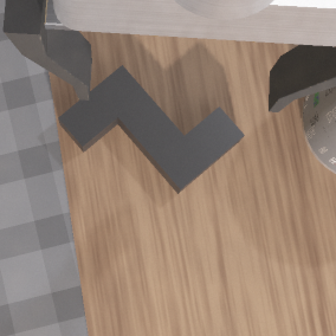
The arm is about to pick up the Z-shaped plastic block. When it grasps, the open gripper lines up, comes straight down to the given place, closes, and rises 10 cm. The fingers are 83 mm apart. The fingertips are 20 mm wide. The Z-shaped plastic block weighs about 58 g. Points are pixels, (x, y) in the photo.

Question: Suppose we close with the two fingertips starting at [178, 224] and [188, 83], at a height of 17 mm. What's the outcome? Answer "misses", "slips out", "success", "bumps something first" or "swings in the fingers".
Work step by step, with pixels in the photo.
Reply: Way in: clear.
The fingers overlap it by 5 mm from their tips.
Width at the pads: 41 mm
Once gripped, the pads press on it about 20° from head-on.
Weight: about 58 g
Center of mass: [150, 129], 25 mm horizontally from the middle of where it's gripped
The pads can hold that.
Answer: success
